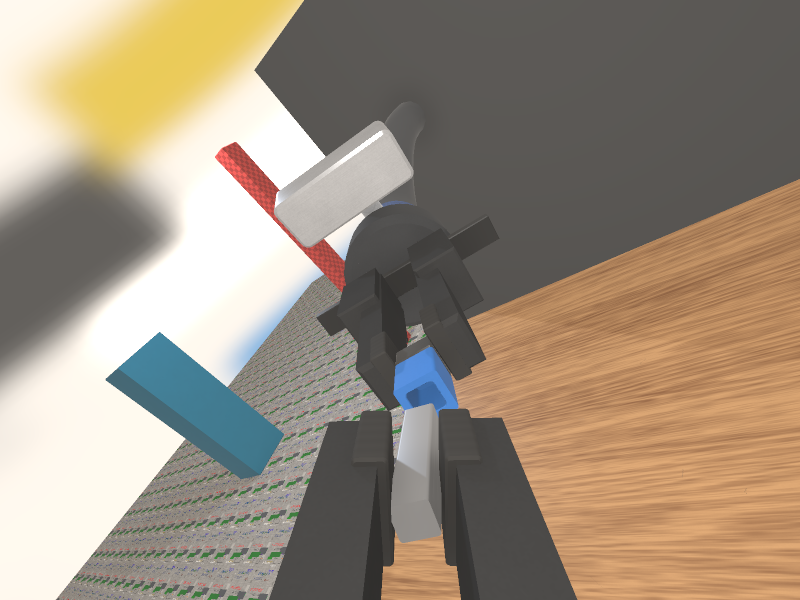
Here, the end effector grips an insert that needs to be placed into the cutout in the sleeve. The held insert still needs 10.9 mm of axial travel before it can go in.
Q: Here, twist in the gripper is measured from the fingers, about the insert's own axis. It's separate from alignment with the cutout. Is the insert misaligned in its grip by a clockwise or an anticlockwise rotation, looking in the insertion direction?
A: Anticlockwise
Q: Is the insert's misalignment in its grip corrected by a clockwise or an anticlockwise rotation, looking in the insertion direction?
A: Clockwise
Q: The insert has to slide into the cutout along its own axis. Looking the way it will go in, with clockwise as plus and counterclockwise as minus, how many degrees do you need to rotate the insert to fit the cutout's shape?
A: -11°
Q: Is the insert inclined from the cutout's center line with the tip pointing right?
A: yes
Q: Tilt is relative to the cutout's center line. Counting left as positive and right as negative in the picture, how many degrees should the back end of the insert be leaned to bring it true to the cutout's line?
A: -5°
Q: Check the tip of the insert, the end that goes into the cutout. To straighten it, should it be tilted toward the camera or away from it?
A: Toward the camera
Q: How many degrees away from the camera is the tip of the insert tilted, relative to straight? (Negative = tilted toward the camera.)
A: 2°
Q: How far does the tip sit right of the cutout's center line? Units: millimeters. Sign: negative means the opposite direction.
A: -1.3
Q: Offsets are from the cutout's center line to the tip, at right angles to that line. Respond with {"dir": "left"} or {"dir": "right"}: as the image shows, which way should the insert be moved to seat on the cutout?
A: {"dir": "right"}
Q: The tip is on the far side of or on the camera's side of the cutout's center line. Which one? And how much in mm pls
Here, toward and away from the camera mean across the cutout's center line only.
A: camera's side, 0.5 mm
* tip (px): (423, 419)
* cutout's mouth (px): (426, 400)
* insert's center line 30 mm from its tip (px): (415, 504)
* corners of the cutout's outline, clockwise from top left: (404, 395), (431, 380), (447, 404), (420, 418)
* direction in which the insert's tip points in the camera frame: [0.11, -0.25, 0.96]
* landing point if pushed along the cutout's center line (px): (421, 398)
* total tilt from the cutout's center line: 5°
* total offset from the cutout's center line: 1.4 mm
